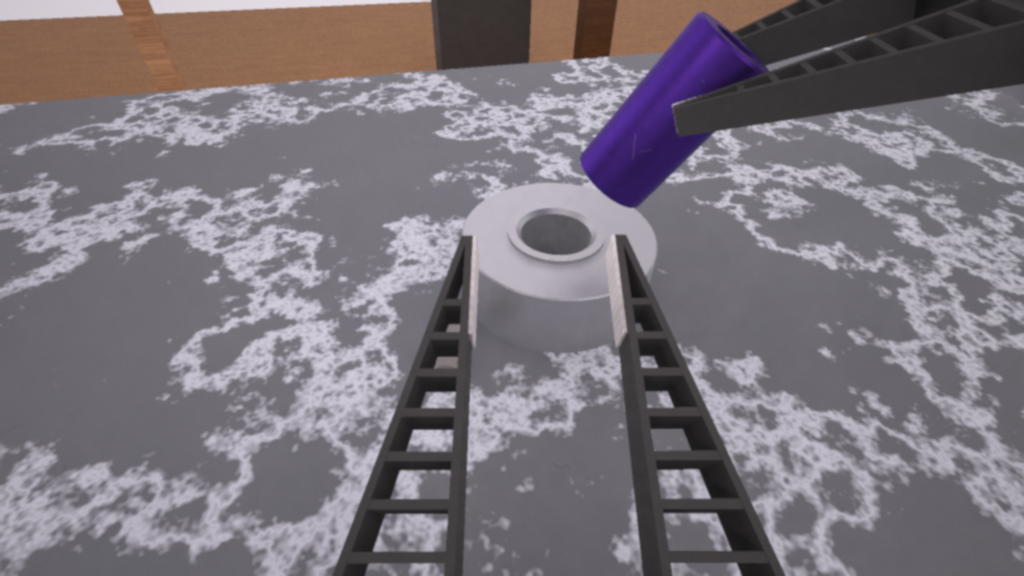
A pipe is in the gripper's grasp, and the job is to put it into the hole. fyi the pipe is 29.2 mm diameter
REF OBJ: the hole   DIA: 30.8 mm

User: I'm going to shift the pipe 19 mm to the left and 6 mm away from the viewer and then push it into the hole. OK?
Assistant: Not yet. Tilt the pipe's back end 30.7 degrees to the left, pivoting on its bottom. Then make that move, and push it straight in.
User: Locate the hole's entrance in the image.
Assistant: (556, 230)
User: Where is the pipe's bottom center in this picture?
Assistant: (611, 178)
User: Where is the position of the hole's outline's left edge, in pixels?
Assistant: (521, 225)
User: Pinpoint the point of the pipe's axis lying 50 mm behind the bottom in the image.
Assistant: (717, 62)
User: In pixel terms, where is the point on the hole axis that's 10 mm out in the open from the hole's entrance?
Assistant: (558, 210)
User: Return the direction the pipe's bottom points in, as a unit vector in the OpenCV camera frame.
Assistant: [-0.52, 0.57, 0.64]
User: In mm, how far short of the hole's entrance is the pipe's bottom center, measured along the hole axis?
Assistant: 31 mm
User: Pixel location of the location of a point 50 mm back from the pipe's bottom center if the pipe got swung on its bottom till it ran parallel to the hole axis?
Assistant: (637, 31)
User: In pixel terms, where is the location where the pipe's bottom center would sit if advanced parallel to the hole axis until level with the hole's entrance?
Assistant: (599, 244)
